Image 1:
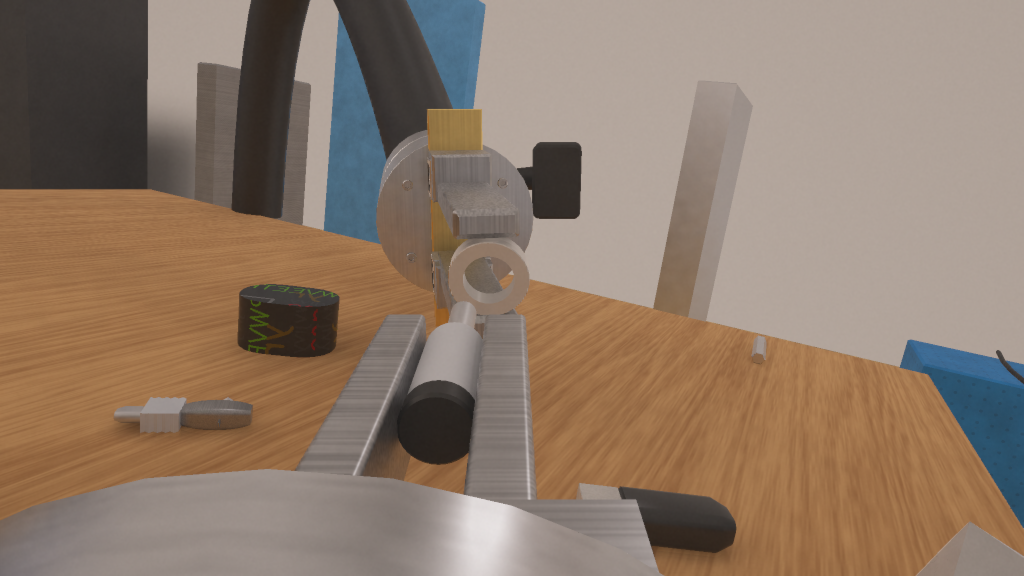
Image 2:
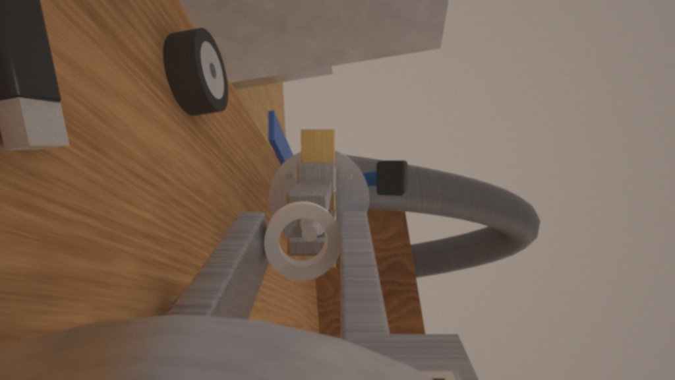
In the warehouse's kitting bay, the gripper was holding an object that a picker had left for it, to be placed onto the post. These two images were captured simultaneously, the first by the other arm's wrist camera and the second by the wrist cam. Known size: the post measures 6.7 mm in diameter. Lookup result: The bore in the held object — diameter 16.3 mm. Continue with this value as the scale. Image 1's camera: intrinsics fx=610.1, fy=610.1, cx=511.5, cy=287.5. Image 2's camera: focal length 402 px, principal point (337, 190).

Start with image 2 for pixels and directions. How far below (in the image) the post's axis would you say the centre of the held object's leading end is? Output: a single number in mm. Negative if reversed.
-5.4
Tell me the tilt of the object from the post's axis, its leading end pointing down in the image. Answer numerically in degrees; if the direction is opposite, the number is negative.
0
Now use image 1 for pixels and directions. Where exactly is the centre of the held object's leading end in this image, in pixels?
(488, 280)
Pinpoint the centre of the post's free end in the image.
(463, 313)
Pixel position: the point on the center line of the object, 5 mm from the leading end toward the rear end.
(489, 273)
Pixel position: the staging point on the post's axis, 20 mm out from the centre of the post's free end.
(468, 291)
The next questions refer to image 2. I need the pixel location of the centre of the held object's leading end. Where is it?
(302, 237)
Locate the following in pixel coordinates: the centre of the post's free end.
(309, 234)
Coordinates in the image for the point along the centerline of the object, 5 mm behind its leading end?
(303, 241)
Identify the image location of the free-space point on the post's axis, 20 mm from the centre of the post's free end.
(305, 245)
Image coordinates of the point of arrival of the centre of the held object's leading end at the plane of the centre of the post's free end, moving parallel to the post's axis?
(309, 221)
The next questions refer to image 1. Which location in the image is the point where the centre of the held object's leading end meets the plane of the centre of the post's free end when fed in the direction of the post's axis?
(484, 313)
